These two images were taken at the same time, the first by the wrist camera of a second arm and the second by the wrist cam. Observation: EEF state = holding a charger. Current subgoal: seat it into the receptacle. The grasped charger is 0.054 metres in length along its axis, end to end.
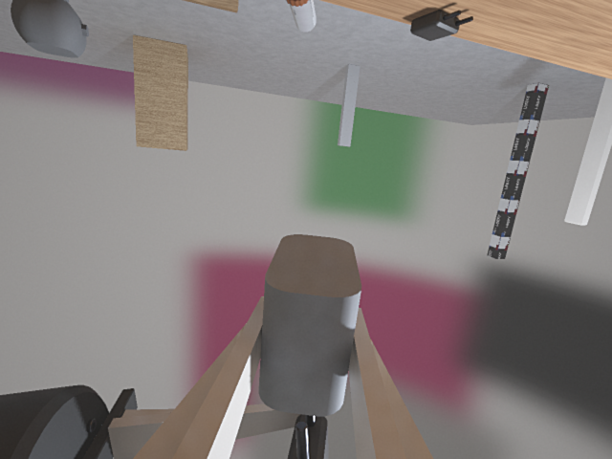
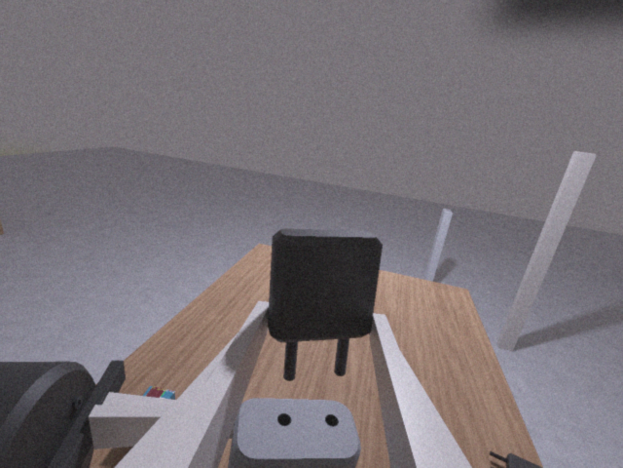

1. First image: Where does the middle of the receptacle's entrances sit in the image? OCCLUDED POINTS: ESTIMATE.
(312, 354)
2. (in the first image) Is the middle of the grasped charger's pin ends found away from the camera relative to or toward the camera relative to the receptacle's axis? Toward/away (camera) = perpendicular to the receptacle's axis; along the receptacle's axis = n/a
Toward
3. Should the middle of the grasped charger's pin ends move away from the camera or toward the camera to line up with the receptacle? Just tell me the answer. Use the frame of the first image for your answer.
Away
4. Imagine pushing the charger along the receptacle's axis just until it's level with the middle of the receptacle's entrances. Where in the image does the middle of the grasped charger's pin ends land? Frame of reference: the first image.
(310, 357)
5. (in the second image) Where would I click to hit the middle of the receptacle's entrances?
(308, 420)
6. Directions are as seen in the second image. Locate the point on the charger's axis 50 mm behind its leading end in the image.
(327, 243)
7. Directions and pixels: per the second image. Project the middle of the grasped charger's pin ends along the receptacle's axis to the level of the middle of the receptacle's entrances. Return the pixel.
(303, 421)
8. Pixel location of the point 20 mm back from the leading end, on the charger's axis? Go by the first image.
(307, 448)
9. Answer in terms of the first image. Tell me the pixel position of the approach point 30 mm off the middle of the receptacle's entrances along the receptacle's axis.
(305, 415)
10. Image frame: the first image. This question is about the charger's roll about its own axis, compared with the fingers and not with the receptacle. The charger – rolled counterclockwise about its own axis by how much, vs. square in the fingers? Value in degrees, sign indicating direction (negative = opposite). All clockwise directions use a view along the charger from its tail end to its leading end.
18
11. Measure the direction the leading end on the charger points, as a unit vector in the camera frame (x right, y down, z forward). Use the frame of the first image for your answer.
[-0.04, -0.98, -0.20]
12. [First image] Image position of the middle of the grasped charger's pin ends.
(305, 405)
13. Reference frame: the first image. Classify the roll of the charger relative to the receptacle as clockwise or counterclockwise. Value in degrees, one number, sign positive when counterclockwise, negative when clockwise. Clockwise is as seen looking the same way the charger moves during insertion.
5
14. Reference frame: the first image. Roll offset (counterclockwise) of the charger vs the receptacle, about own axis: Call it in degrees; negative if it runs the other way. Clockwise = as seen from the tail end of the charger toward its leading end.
5
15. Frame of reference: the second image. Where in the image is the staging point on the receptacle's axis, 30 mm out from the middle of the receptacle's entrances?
(323, 359)
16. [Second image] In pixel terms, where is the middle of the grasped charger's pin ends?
(314, 375)
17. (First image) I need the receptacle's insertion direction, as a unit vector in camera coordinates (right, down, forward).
[0.09, -0.95, -0.30]
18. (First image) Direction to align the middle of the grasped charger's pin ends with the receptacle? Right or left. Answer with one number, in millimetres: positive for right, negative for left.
0
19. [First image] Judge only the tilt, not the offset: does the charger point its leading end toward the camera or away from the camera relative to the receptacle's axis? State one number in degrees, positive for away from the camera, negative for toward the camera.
5
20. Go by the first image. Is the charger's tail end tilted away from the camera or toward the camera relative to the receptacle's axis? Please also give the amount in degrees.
Toward, 5 degrees
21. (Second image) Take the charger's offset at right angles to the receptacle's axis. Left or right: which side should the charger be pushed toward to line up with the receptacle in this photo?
right
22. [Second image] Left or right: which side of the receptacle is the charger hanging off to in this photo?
left
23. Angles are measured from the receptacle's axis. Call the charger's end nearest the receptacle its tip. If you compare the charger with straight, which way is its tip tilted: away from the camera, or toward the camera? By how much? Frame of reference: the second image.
Toward the camera, 6 degrees
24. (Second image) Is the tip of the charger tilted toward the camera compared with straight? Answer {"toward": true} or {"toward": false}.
{"toward": true}
